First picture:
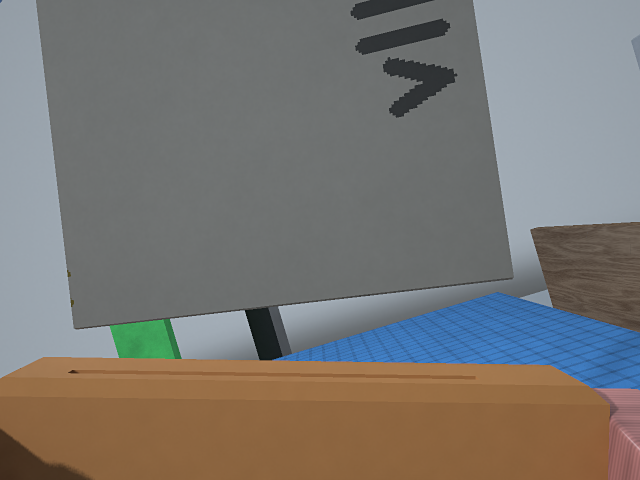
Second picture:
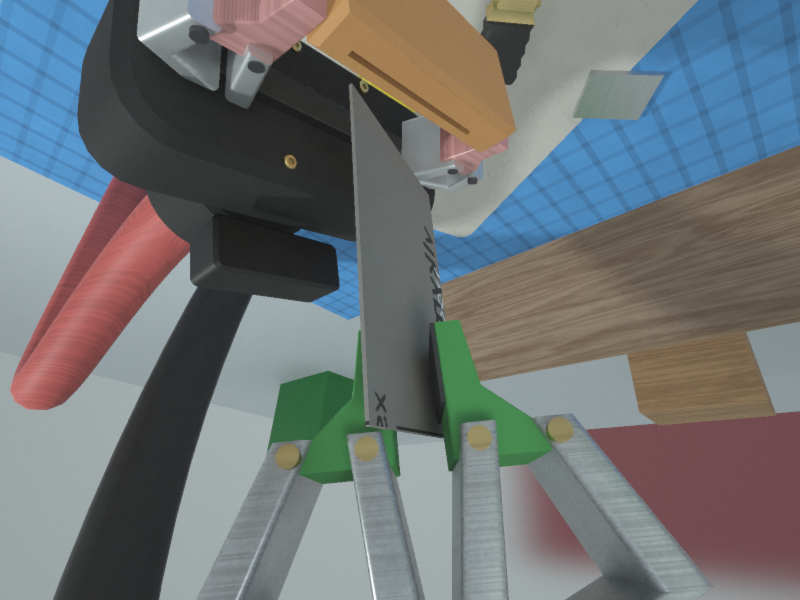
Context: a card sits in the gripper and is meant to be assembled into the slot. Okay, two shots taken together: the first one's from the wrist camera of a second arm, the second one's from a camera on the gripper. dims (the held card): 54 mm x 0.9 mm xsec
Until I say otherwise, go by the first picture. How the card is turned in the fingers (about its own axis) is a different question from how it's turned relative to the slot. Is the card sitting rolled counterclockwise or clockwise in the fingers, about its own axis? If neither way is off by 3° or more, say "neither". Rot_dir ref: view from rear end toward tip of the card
Counterclockwise
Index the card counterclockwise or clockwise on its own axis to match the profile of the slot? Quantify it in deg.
Counterclockwise, 19°
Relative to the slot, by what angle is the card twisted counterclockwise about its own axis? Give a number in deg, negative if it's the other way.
-19
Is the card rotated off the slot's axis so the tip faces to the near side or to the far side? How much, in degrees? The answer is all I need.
Near side, 4°
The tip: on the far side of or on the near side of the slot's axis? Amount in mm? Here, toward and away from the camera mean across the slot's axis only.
Near side, 11.4 mm
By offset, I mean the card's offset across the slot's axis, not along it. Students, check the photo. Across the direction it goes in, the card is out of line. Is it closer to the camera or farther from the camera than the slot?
Closer
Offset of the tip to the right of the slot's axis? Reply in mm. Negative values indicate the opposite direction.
-0.9
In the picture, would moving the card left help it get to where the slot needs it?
No
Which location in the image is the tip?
(269, 307)
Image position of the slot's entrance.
(275, 374)
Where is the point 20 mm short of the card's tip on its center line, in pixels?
(247, 136)
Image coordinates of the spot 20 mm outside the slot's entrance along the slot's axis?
(279, 226)
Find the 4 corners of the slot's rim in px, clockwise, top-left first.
(70, 373), (76, 369), (472, 375), (476, 379)
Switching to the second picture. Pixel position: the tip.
(395, 148)
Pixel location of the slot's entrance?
(418, 99)
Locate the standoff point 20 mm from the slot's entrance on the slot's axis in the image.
(429, 157)
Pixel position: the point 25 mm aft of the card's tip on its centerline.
(402, 215)
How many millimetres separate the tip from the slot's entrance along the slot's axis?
10.6 mm
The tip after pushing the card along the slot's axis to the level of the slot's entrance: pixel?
(391, 120)
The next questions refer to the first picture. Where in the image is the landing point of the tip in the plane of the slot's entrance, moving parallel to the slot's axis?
(267, 399)
